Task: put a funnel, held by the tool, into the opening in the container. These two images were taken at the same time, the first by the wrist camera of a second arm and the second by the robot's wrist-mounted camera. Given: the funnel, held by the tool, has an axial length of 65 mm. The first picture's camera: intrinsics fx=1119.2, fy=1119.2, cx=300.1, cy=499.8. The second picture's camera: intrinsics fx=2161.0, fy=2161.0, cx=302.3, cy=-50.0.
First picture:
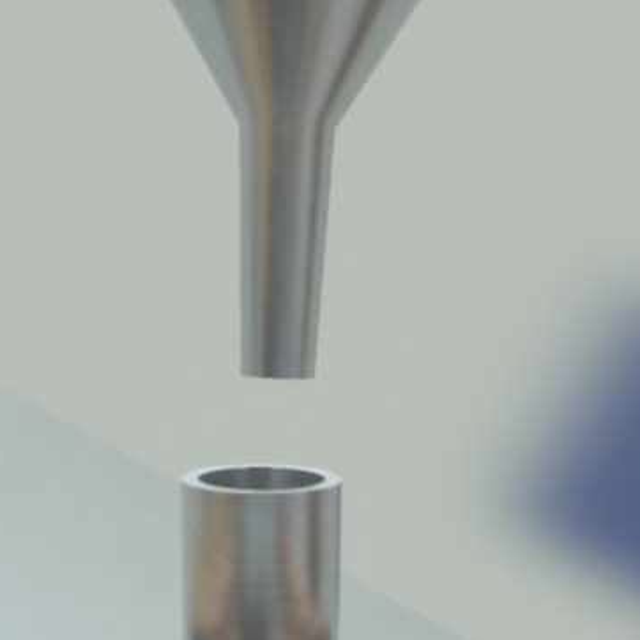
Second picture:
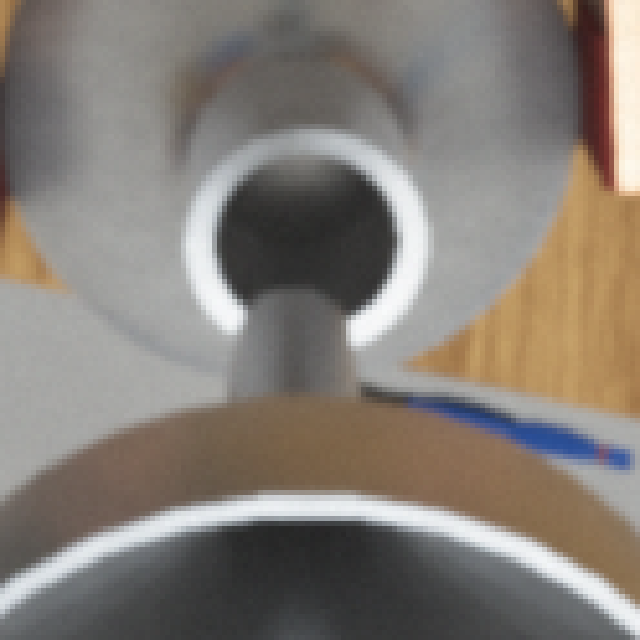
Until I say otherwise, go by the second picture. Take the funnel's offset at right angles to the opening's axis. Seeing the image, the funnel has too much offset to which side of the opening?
The left

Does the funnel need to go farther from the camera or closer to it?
Closer to the camera, by 3.2 mm.

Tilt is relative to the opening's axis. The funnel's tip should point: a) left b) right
a

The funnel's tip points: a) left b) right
b
